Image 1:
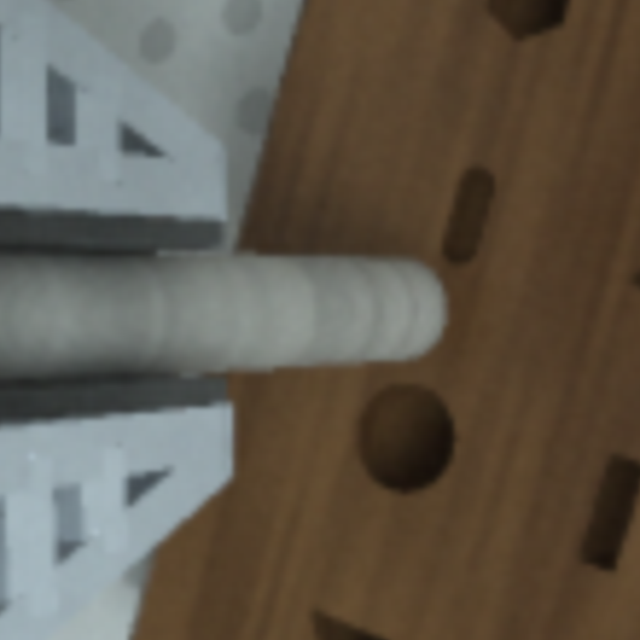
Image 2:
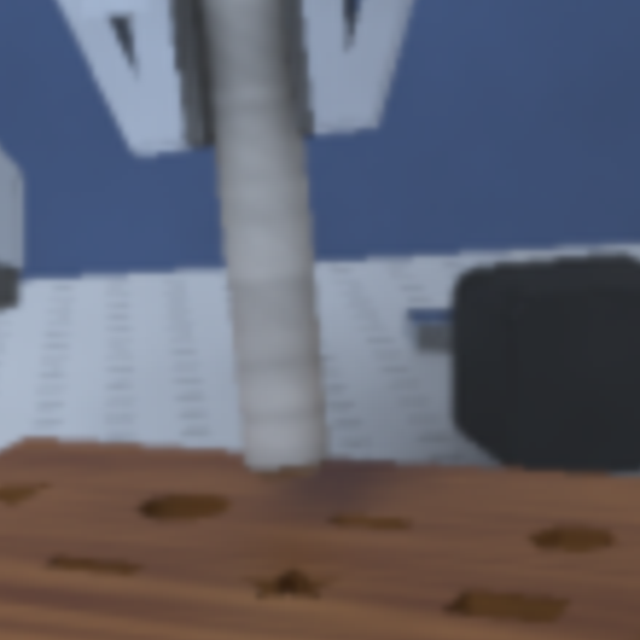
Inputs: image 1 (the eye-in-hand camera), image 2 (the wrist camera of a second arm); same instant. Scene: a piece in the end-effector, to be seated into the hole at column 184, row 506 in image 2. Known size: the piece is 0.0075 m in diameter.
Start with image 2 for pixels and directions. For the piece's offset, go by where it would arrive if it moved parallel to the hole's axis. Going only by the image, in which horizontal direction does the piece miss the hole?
Rightward
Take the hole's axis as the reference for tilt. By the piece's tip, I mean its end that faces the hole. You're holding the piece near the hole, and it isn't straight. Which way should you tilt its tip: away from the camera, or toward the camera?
away
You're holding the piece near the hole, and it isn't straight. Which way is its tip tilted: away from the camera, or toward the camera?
toward
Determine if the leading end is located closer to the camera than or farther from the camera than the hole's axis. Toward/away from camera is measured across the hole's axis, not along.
closer
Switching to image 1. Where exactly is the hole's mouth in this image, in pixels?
(405, 438)
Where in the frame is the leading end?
(412, 308)
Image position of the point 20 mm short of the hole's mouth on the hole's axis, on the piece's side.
(269, 440)
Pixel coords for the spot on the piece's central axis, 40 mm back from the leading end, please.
(16, 316)
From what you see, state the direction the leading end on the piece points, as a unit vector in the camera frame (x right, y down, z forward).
[0.61, 0.00, 0.79]
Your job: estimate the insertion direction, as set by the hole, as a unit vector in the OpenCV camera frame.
[0.52, 0.07, 0.85]
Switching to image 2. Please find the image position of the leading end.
(288, 474)
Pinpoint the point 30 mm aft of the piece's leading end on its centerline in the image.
(257, 122)
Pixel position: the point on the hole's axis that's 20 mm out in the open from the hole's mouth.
(173, 285)
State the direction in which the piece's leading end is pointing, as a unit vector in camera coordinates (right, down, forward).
[0.11, 0.96, 0.26]
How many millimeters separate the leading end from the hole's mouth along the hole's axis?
3.5 mm
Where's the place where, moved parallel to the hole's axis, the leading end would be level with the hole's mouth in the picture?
(289, 513)
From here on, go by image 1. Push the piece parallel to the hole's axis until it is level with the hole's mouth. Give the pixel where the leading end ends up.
(433, 311)
